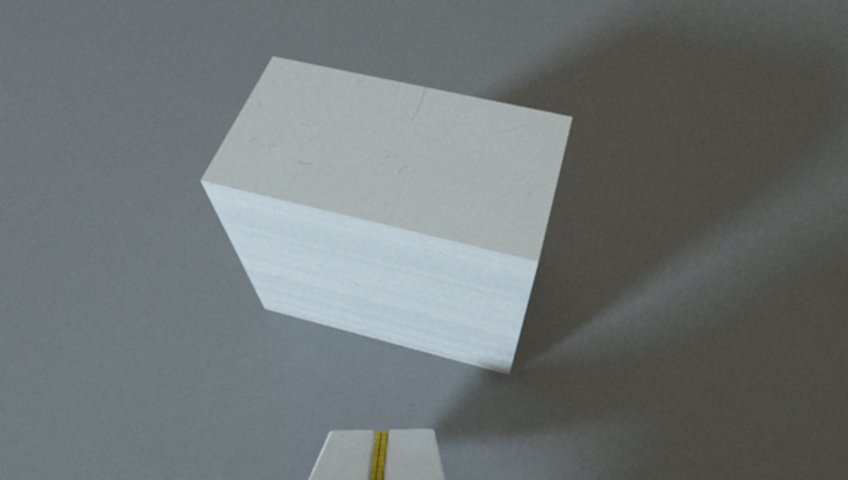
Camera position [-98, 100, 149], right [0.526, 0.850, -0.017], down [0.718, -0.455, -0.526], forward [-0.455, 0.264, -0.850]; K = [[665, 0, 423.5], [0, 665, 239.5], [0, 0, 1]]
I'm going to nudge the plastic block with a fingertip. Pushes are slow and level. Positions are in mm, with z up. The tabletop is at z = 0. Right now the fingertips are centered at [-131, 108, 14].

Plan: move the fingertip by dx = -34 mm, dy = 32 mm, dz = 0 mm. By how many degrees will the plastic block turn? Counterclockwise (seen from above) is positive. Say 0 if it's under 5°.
20

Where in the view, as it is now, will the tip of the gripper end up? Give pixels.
[431, 258]

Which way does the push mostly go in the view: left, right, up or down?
up

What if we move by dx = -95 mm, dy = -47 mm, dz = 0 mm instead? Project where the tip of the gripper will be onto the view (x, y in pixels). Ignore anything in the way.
[22, 226]

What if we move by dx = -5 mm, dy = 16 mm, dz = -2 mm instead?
[435, 399]

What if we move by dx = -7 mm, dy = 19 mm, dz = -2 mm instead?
[445, 385]
